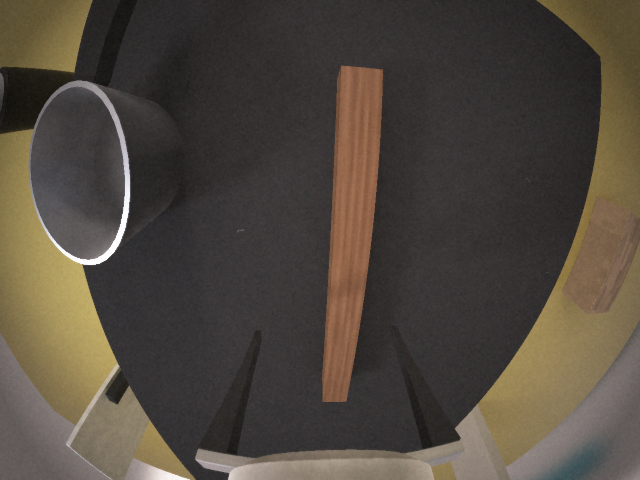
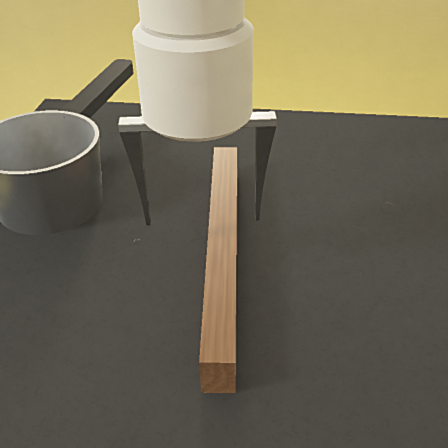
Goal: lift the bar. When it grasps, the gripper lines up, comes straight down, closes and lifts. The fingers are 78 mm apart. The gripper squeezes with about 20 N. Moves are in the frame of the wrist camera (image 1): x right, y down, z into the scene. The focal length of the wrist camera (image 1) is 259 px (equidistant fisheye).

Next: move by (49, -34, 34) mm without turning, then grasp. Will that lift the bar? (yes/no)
no

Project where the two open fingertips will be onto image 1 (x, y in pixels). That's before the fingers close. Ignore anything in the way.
(339, 271) and (441, 266)

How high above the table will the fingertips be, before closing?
10 mm
